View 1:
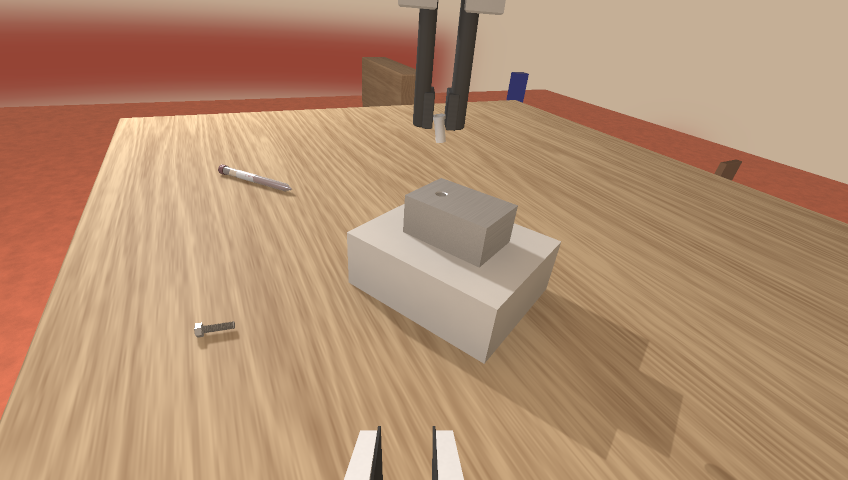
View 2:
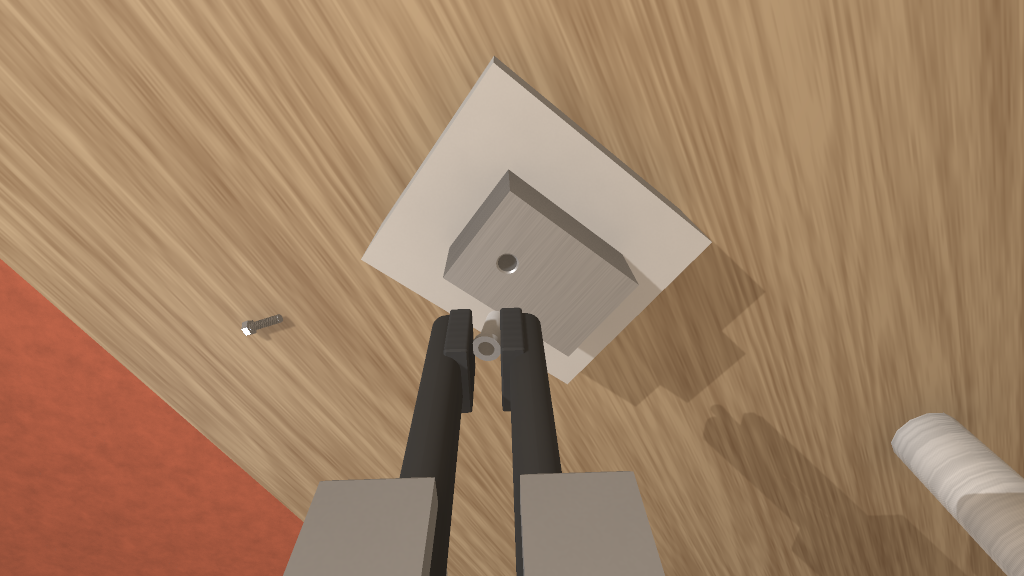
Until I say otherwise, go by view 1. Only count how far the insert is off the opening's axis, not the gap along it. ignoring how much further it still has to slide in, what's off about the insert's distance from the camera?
it's too close

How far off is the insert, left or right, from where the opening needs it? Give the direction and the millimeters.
3.9 mm left

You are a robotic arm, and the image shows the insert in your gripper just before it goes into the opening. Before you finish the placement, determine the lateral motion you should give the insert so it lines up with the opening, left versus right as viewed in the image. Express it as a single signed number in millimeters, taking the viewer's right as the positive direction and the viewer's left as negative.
+3.9 mm

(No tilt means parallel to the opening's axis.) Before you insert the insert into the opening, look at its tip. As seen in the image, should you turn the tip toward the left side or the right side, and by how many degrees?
The left side, 10.4 degrees
